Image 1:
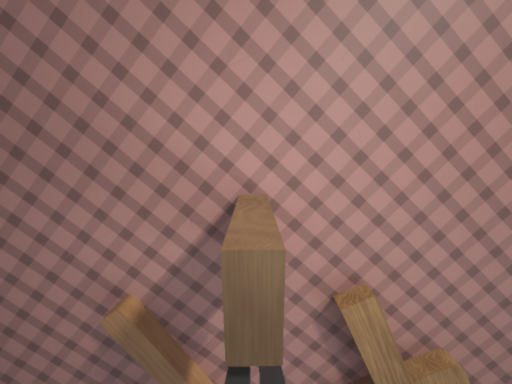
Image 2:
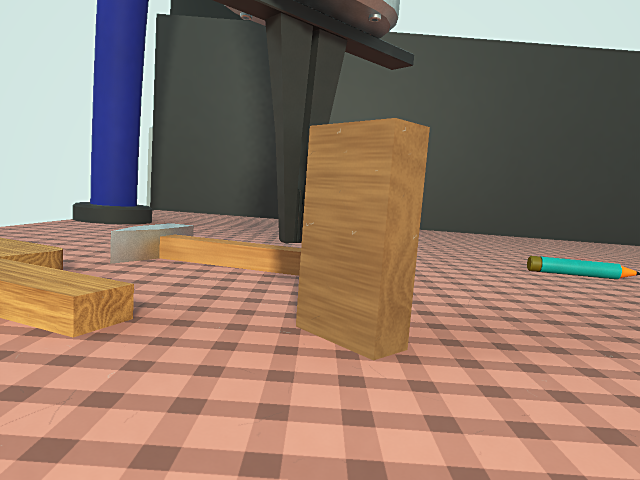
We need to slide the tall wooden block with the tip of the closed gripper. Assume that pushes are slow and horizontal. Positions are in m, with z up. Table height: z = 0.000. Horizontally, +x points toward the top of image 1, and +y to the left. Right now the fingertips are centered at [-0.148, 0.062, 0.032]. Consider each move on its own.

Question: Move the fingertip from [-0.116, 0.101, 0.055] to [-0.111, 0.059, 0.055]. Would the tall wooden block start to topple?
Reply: Yes

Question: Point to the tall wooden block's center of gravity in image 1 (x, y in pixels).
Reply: [253, 250]

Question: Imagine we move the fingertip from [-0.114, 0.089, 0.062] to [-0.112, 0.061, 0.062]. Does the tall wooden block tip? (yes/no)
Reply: yes

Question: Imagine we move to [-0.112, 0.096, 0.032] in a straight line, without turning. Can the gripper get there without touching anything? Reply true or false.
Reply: false
